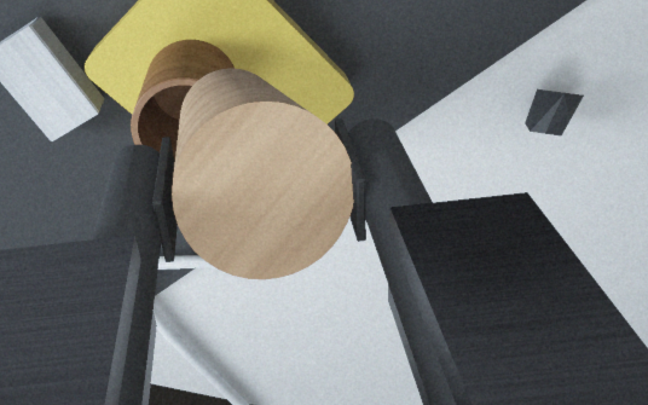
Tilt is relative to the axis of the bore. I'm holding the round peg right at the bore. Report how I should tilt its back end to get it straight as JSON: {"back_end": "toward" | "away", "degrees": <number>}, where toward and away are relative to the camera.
{"back_end": "away", "degrees": 16}
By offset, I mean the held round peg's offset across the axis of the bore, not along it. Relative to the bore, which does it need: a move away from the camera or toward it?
away
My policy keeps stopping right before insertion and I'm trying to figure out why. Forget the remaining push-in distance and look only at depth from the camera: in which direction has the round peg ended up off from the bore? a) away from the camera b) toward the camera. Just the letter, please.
b
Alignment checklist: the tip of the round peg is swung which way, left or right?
left
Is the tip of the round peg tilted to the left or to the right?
The tip is tilted to the left.
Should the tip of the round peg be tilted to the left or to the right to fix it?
The tip should be tilted to the right.
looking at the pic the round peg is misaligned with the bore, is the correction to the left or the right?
to the left
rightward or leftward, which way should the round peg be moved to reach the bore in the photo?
leftward
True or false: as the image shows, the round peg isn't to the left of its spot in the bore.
True
